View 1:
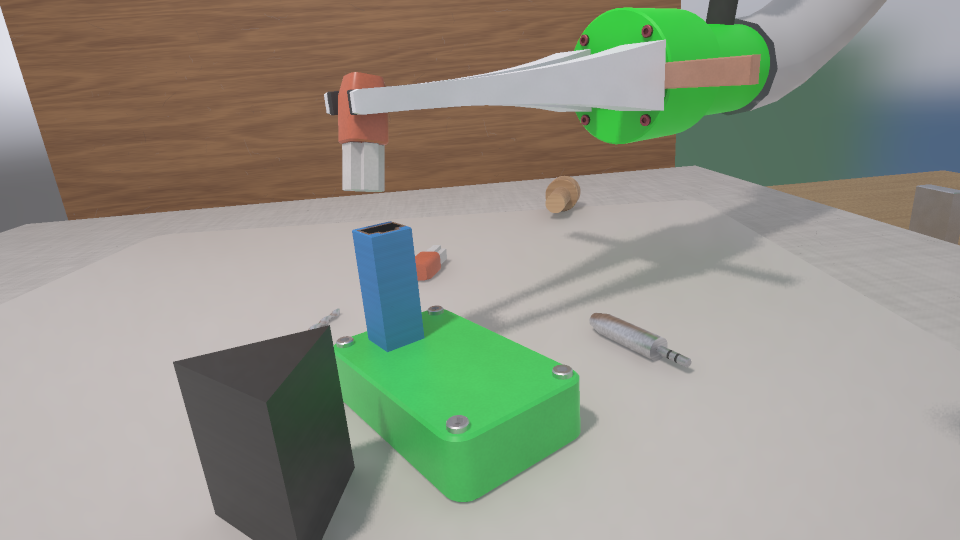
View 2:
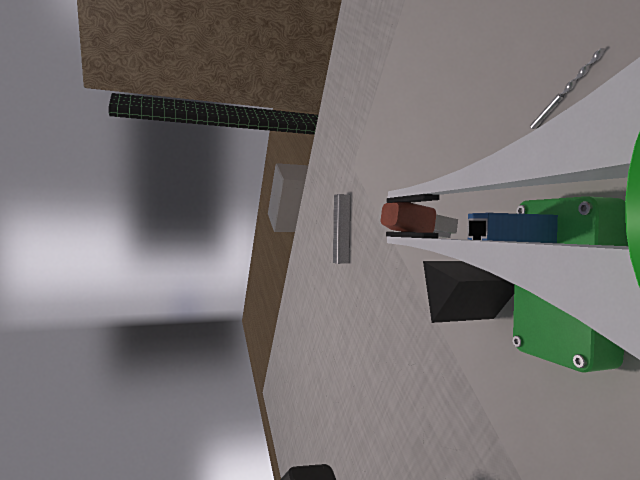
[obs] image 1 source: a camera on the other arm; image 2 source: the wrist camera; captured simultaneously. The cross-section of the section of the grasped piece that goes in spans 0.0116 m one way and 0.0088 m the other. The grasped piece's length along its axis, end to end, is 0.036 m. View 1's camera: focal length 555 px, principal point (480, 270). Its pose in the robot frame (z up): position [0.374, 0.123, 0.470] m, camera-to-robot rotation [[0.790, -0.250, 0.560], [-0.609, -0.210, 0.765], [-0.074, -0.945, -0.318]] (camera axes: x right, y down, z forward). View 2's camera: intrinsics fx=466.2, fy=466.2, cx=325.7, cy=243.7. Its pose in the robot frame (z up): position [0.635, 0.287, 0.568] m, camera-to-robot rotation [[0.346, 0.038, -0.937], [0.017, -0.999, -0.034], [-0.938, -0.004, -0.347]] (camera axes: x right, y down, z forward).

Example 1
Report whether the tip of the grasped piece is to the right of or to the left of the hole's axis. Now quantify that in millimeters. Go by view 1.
left, 4.0 mm
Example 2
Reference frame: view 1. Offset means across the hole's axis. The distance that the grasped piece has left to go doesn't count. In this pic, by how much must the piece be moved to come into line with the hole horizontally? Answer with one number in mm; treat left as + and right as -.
-4.0 mm
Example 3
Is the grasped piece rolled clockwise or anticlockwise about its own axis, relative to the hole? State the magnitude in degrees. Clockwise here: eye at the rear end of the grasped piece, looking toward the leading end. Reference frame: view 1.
0°
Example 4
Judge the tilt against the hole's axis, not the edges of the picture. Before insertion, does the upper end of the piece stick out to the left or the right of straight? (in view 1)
right
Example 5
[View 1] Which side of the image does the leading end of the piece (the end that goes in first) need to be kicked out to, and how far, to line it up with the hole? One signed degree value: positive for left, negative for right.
-8°
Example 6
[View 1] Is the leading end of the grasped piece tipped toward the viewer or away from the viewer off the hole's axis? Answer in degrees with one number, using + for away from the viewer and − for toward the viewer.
-12
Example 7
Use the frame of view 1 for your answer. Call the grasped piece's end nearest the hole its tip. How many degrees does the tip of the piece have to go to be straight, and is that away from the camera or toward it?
12°, away from the camera
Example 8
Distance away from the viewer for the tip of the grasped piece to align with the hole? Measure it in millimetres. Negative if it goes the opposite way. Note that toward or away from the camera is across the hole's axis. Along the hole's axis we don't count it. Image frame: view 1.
1.2
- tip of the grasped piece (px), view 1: (363, 191)
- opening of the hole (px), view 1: (381, 228)
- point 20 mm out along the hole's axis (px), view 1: (373, 168)
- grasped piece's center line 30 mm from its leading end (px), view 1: (363, 96)
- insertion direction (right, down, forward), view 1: [0.07, 0.95, 0.32]
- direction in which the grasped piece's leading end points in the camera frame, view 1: [-0.02, 1.00, 0.09]
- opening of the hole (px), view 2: (477, 228)
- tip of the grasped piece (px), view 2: (448, 226)
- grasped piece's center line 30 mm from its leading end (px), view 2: (399, 216)
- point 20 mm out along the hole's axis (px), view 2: (440, 227)
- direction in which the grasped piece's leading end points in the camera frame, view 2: [0.83, 0.12, 0.54]
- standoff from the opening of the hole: 13.2 mm
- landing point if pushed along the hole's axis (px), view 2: (471, 226)
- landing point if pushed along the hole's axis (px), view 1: (369, 230)
